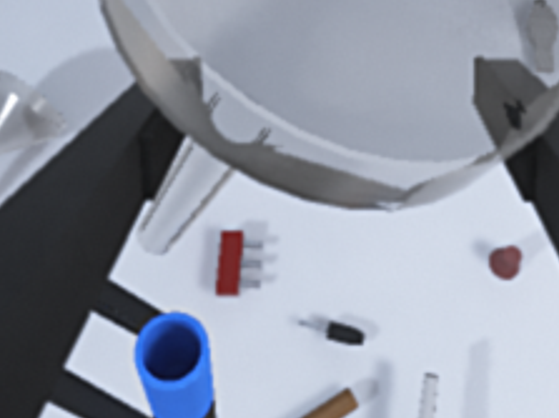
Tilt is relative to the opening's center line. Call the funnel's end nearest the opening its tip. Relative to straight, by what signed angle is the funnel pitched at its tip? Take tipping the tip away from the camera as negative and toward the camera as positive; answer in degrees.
-8°
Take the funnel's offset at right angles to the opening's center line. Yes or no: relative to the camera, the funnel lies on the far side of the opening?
Yes
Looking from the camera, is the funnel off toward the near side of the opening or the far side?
Far side
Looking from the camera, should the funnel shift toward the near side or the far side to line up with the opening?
Near side
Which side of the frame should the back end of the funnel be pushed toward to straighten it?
Left
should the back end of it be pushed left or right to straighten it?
left
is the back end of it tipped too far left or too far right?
right
